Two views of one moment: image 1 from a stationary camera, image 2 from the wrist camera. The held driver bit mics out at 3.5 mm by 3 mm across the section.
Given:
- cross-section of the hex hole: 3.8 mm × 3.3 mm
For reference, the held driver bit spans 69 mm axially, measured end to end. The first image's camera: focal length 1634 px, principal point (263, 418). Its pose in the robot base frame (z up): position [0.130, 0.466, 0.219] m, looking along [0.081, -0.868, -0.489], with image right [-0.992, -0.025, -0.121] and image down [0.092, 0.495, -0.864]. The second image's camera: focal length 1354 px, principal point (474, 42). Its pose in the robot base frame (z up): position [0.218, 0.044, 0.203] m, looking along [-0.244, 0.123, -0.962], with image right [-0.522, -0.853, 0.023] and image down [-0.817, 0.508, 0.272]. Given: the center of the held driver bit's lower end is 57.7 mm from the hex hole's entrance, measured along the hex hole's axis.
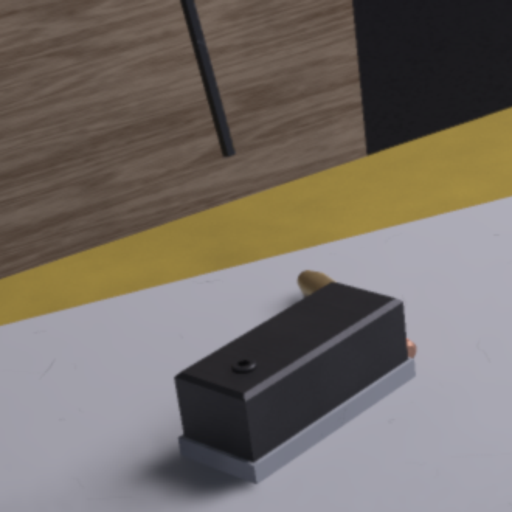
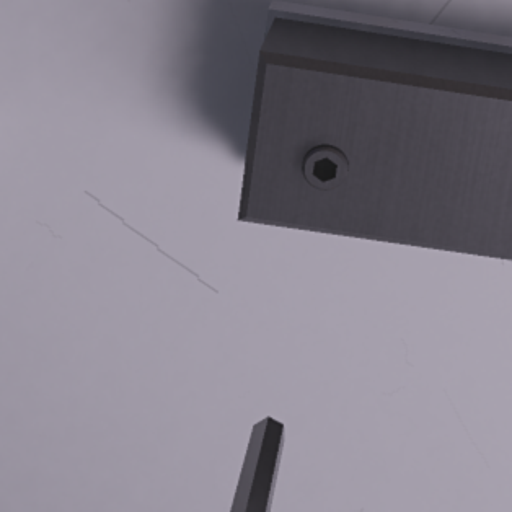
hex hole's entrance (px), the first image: (243, 363)
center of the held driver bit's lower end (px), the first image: (229, 155)
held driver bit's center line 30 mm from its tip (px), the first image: (195, 31)
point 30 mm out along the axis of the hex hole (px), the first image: (228, 257)
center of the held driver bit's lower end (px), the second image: (269, 432)
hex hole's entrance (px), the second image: (324, 169)
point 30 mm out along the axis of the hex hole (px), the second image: (303, 262)
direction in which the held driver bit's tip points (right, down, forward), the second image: [-0.06, -0.08, 0.99]
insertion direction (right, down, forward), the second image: [-0.02, -0.27, 0.96]
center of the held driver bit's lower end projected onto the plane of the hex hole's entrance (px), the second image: (319, 206)
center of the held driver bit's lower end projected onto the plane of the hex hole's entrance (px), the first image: (259, 368)

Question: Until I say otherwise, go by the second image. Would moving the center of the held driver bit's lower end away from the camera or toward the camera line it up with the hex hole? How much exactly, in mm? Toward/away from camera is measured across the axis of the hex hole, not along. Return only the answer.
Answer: toward, 6 mm

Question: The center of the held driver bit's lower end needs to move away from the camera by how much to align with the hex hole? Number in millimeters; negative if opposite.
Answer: -6

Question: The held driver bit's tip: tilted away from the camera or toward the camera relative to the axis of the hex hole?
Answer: away

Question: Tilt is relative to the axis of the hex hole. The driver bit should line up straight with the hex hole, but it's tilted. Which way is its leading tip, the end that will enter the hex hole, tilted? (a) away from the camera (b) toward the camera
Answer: a

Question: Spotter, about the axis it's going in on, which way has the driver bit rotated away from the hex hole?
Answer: Counterclockwise

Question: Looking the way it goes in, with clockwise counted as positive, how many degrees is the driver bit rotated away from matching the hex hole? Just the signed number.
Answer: -10

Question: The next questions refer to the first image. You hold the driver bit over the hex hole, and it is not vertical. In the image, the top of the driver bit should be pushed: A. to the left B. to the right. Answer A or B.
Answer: B

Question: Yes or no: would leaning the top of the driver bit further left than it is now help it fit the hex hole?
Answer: no
